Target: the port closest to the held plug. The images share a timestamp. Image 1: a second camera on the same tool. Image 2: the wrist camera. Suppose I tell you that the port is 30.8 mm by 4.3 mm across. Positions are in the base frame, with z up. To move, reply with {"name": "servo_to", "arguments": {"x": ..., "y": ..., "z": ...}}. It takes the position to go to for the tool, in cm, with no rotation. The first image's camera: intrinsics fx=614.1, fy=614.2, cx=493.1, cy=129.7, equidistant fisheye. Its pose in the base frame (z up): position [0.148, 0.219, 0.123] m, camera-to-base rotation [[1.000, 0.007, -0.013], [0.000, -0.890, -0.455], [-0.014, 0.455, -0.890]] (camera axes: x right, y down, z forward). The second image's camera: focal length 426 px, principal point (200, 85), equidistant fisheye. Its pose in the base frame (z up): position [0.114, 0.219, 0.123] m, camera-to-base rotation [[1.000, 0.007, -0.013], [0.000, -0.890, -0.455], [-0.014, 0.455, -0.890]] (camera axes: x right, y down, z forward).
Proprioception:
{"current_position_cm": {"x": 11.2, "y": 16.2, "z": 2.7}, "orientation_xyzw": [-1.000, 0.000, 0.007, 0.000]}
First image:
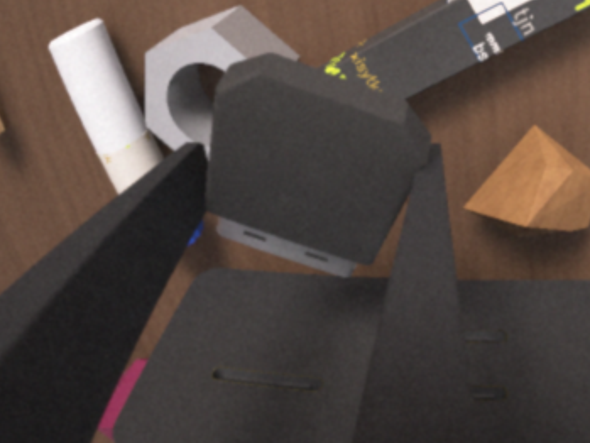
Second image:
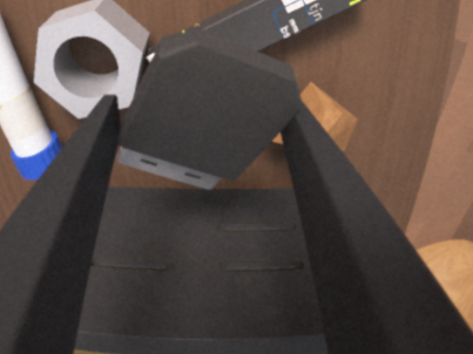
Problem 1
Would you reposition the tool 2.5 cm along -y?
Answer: {"name": "servo_to", "arguments": {"x": 11.2, "y": 13.7, "z": 2.7}}
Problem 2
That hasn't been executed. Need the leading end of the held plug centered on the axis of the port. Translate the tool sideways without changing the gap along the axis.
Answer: {"name": "servo_to", "arguments": {"x": 9.8, "y": 16.2, "z": 2.9}}
